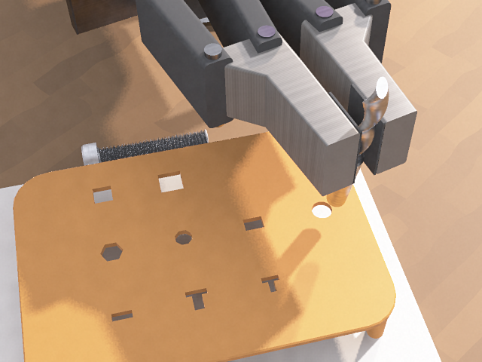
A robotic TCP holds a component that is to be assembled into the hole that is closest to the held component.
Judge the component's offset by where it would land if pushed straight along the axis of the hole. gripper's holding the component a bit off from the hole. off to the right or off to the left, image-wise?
to the right
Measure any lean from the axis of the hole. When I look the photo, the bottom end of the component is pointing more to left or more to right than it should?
left
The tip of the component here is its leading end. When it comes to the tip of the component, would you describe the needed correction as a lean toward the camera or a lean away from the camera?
Toward
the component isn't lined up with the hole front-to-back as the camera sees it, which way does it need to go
back, away from the camera
